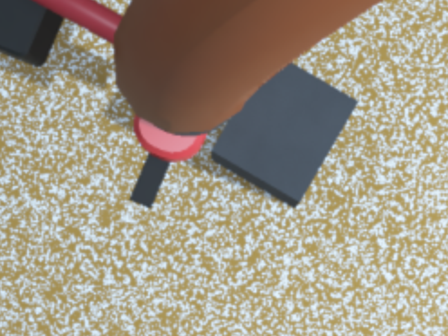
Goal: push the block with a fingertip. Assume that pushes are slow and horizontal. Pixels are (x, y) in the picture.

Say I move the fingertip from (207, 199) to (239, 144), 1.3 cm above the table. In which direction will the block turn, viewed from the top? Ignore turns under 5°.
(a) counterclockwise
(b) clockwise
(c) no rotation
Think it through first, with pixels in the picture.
In the picture, it goes mostly up.
The center of mass is at (282, 131). Projected to the push's height, it's at (281, 135).
The push's line passes left of the center of mass.
Pushing up, left of the center of mass, turns it clockwise.
Answer: b
